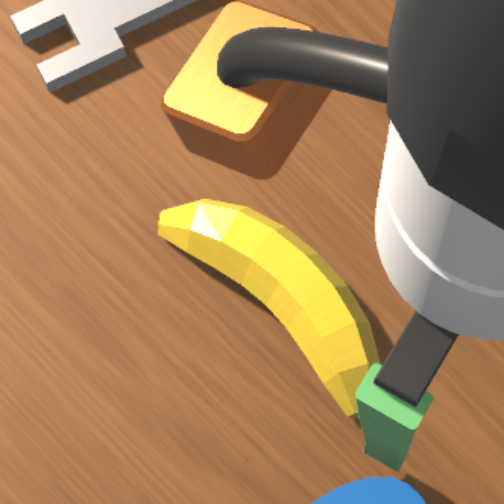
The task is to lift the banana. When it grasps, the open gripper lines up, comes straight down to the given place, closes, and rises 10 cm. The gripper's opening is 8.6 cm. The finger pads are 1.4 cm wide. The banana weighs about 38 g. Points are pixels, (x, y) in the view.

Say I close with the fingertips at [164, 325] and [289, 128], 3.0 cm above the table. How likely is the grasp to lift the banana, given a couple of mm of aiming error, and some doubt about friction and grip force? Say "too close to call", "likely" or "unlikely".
unlikely
